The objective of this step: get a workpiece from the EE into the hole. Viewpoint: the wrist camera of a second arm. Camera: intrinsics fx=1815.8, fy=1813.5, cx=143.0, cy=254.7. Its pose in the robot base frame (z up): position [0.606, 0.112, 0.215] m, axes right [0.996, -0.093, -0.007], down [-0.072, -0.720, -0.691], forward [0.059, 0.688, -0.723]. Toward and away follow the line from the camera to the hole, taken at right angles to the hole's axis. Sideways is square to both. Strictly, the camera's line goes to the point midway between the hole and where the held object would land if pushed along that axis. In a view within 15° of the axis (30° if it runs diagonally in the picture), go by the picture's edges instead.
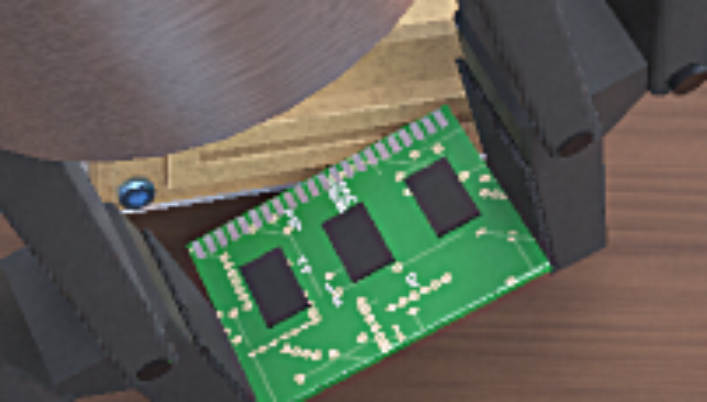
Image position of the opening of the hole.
[342, 138]
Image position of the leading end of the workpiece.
[316, 177]
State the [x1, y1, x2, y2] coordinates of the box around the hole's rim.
[198, 112, 484, 165]
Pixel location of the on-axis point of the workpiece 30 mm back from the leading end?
[392, 315]
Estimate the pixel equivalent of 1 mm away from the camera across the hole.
4.5
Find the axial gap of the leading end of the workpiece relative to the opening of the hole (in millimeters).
3.2 mm
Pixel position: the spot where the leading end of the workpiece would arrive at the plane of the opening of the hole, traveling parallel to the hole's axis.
[311, 163]
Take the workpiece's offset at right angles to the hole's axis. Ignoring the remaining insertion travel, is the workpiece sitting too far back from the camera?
Yes.
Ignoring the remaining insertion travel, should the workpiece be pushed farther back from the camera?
No.
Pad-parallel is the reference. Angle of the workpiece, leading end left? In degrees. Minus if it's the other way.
0
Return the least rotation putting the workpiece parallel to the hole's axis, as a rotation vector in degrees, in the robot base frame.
[0, 0, -5]
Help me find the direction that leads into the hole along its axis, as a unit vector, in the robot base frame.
[-0.12, 0.99, 0.00]
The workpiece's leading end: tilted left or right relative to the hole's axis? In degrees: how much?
Left, 5°
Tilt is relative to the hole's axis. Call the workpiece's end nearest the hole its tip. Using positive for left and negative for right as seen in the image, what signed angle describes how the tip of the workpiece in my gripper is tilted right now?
5°
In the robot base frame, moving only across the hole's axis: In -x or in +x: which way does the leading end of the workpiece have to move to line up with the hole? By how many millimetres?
+x, 4.8 mm
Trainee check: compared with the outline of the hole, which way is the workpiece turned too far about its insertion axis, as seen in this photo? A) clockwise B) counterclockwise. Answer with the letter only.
B
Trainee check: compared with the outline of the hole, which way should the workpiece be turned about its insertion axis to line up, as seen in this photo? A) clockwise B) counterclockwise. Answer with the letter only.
A
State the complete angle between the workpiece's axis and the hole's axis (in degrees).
5°
